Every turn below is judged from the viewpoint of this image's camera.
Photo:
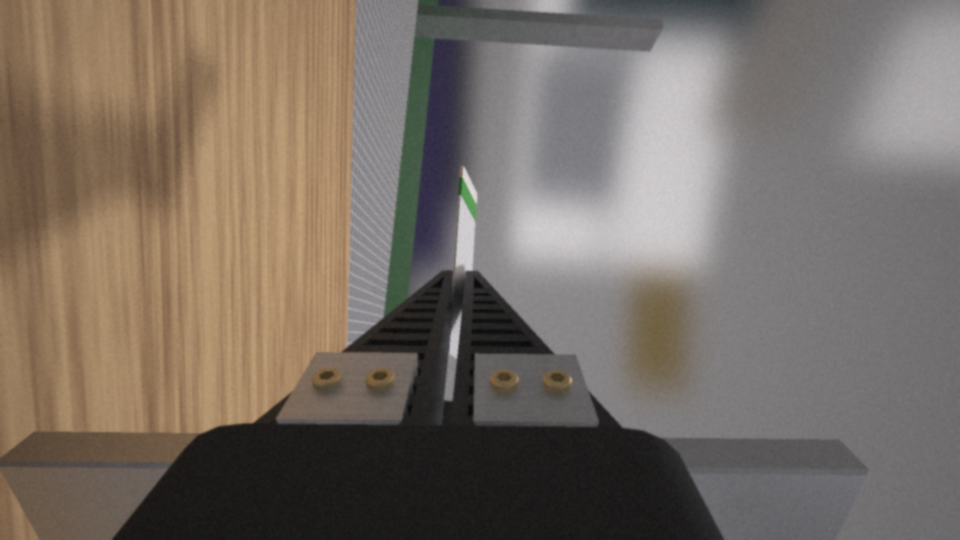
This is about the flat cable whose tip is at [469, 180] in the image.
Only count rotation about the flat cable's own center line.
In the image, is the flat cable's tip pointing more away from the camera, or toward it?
Away

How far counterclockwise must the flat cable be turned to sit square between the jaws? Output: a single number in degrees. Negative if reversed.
-14
